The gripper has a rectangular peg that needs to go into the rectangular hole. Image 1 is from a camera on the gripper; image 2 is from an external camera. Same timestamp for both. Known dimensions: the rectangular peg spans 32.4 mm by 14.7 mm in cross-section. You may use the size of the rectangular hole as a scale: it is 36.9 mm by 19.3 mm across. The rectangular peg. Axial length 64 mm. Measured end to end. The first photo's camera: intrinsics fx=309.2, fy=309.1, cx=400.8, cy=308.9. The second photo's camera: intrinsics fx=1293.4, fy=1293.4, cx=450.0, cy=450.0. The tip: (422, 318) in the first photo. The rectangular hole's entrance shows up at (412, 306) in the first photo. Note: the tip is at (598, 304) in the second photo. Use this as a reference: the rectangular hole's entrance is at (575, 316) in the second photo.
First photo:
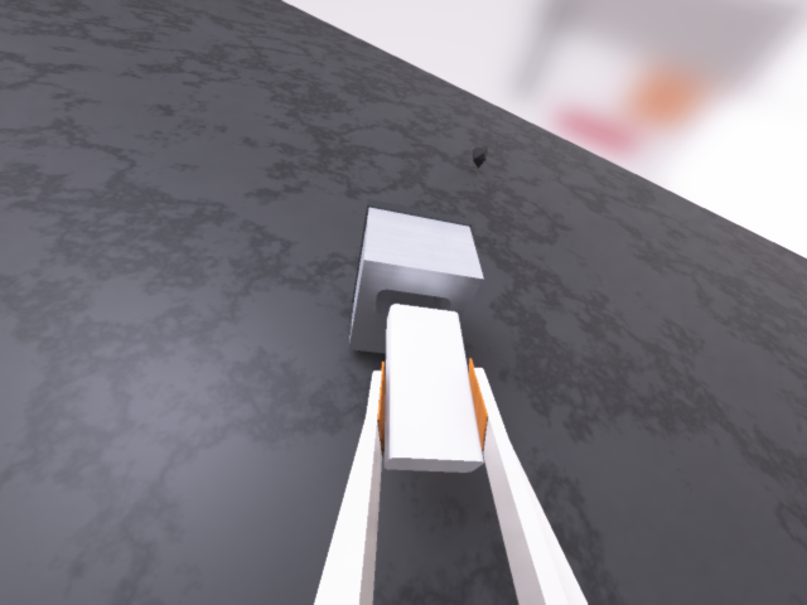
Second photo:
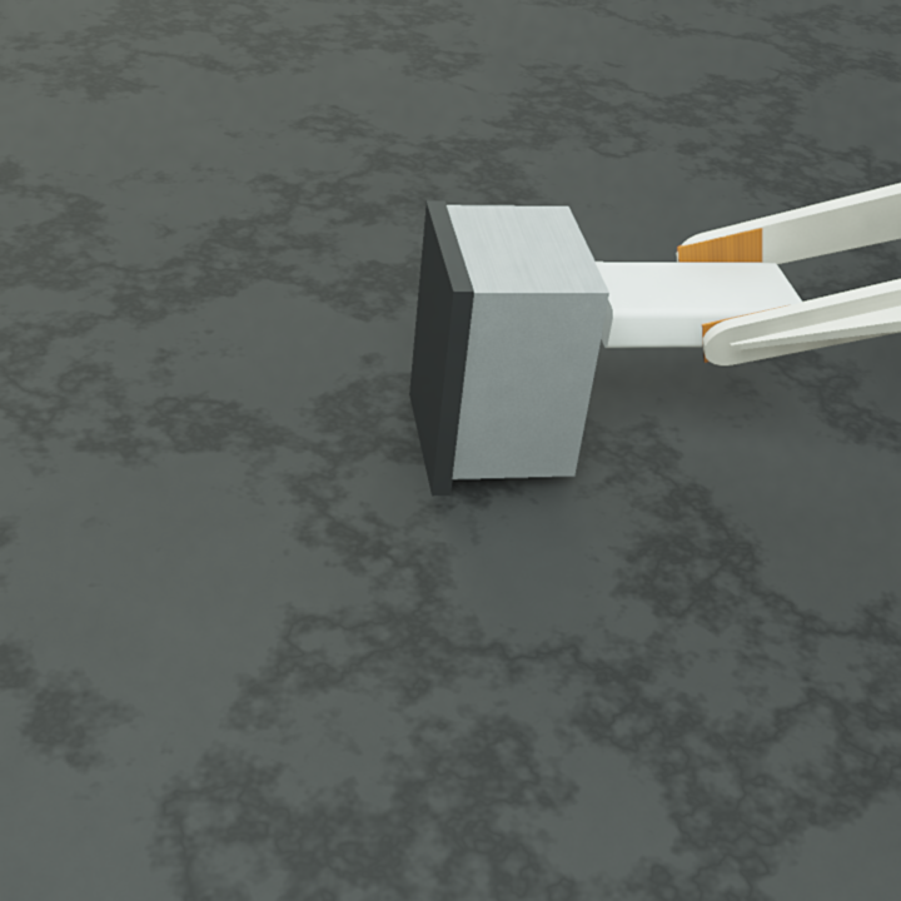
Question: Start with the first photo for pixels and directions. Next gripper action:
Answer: Shift the rectangular peg 4.5 mm left. Then slide it straight in.
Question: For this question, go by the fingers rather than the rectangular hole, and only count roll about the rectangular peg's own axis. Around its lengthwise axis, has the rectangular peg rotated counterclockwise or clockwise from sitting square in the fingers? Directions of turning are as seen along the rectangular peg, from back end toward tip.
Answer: Clockwise
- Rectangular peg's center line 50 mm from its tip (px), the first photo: (430, 422)
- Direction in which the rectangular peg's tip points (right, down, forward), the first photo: [-0.01, -0.75, 0.66]
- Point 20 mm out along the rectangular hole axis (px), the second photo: (635, 316)
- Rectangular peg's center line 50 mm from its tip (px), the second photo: (743, 304)
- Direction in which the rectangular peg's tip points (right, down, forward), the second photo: [-0.98, 0.02, -0.18]
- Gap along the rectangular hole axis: 8.1 mm
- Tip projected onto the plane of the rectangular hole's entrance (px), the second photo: (573, 304)
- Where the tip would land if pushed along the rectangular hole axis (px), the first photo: (421, 305)
